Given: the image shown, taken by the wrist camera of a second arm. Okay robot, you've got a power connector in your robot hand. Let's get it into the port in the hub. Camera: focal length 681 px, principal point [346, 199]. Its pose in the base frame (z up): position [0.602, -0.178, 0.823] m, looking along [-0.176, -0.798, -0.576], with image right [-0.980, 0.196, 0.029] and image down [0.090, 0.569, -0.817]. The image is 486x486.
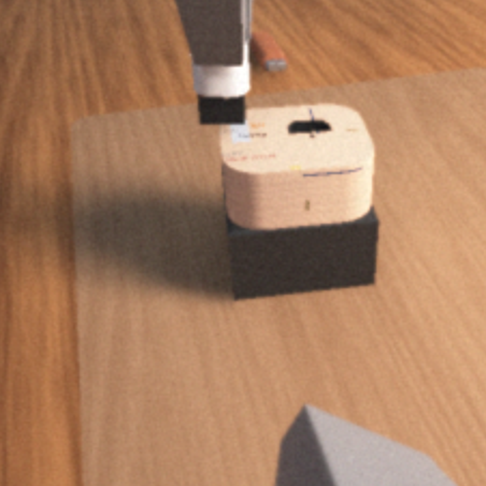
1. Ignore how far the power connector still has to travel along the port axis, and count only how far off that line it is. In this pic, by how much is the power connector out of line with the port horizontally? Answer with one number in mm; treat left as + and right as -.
+29.7 mm
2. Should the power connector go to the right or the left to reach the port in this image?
The right
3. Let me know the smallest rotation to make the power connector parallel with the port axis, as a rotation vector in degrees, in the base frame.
[-1, 1, 0]
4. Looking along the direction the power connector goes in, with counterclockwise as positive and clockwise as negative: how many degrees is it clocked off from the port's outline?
-10°
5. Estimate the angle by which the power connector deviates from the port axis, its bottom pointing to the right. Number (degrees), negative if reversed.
-1
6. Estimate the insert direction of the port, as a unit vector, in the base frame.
[0.00, 0.00, -1.00]
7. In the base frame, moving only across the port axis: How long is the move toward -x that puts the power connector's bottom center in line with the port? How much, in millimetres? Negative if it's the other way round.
29.8
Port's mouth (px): [308, 126]
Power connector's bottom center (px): [223, 118]
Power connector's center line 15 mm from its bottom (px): [221, 78]
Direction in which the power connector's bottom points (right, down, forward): [-0.04, 0.83, 0.56]
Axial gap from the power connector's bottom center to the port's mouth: 5.2 mm
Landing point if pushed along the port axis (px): [224, 131]
